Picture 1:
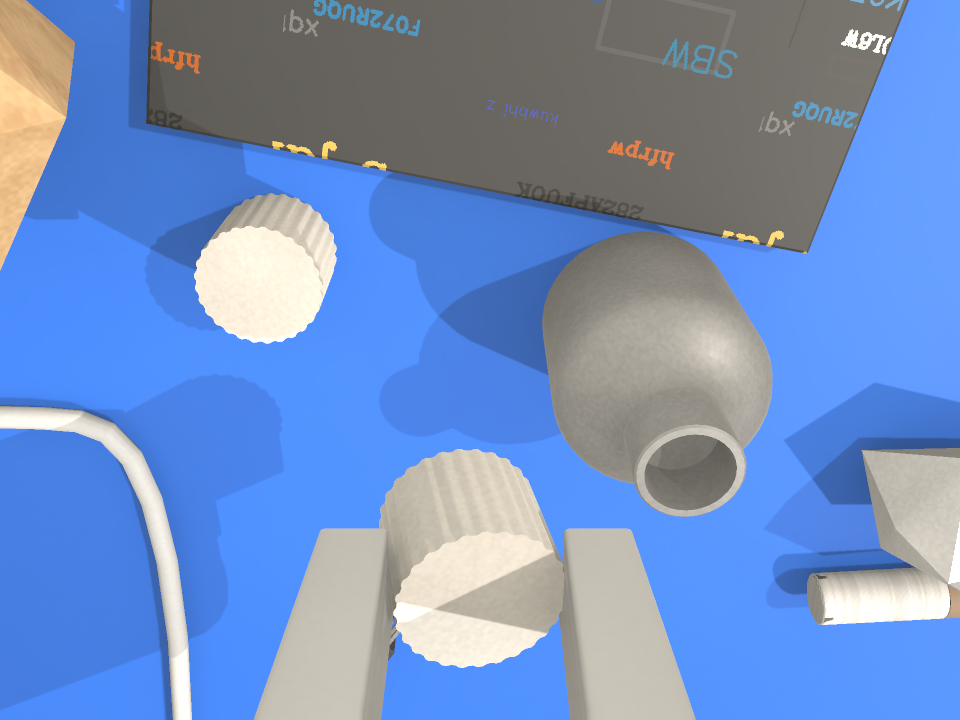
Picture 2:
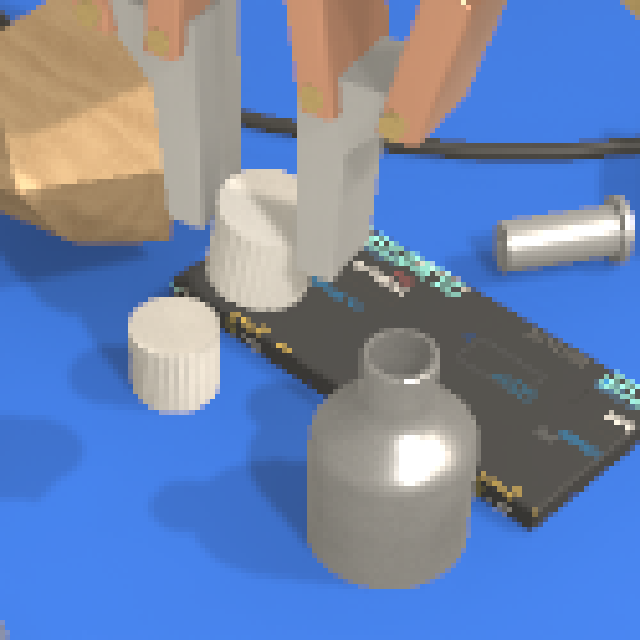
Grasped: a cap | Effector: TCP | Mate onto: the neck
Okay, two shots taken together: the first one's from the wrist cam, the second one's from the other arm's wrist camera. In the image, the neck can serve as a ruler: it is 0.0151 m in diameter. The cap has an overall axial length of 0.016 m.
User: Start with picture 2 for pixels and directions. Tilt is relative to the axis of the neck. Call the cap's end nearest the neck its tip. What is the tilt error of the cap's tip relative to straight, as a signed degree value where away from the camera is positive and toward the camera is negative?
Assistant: +6°
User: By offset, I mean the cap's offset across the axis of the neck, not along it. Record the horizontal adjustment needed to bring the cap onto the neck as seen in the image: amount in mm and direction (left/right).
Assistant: 27.8 mm right
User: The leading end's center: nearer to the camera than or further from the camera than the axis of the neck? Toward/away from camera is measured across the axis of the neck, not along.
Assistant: Further
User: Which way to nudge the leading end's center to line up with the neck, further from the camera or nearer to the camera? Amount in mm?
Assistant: Nearer, 14.3 mm
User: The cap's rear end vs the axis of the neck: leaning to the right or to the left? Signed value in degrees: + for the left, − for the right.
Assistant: -10
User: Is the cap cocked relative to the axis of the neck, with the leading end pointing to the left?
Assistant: Yes
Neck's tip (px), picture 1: [690, 473]
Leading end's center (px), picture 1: [457, 514]
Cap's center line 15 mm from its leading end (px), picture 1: [480, 595]
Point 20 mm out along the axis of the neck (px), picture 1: [726, 574]
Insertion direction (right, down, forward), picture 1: [0.00, -0.47, 0.88]
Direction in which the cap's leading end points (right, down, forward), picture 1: [-0.20, -0.47, 0.86]
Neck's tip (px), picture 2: [401, 354]
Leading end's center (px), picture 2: [258, 271]
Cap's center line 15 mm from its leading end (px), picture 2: [271, 212]
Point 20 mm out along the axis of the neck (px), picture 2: [408, 267]
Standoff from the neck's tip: 6.8 mm
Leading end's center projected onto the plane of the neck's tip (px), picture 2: [258, 300]
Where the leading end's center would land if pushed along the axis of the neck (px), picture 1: [458, 482]
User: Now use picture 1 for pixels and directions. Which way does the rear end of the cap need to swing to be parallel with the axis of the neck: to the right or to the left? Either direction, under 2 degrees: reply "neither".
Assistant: Left
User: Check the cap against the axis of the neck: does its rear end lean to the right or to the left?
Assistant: Right
